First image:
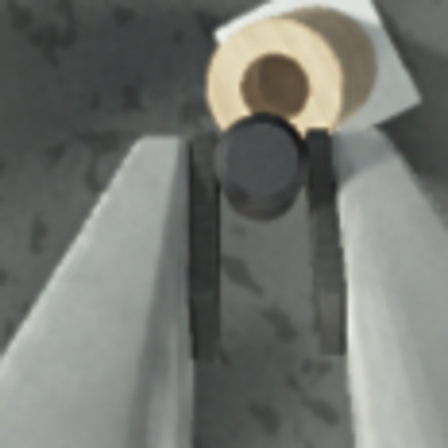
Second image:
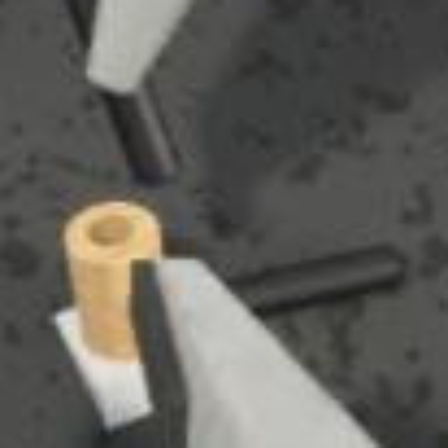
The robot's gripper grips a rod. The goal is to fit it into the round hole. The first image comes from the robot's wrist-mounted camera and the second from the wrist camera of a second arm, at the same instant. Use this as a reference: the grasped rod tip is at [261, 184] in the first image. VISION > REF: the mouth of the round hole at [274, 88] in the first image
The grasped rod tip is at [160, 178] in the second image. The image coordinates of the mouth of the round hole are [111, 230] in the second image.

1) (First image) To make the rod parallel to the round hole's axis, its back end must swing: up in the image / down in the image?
Down
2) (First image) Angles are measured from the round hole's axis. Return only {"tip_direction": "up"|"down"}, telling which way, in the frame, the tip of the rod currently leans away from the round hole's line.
{"tip_direction": "down"}
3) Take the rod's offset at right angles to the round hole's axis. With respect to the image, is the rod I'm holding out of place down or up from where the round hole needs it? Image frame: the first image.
down
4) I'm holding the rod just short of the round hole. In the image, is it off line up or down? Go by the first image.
down
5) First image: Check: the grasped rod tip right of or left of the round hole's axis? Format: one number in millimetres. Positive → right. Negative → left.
1
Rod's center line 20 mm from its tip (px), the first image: [262, 172]
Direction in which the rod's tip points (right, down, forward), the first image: [-0.02, 0.18, 0.98]
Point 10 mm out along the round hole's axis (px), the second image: [104, 184]
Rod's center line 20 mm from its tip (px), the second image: [119, 70]
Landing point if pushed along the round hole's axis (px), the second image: [165, 225]
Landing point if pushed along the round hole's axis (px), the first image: [282, 168]
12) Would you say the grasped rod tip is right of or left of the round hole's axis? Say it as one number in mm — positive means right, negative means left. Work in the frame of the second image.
9
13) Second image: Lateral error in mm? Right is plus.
9 mm
